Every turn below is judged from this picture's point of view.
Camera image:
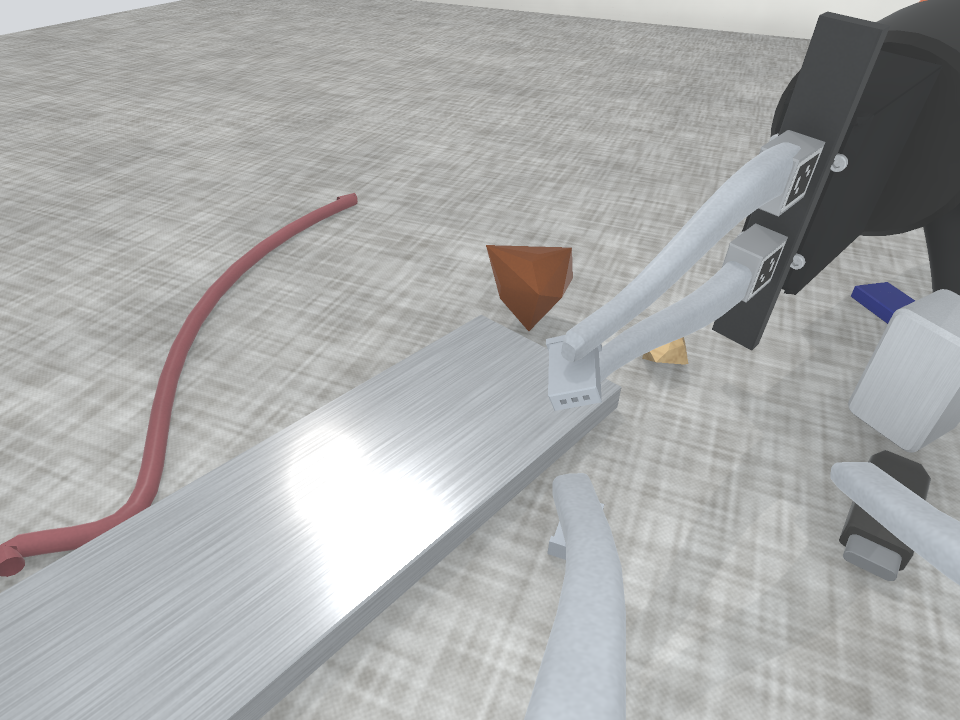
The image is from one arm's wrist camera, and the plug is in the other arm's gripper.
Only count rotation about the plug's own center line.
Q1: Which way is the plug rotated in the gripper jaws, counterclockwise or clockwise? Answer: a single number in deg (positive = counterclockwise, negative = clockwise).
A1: 22
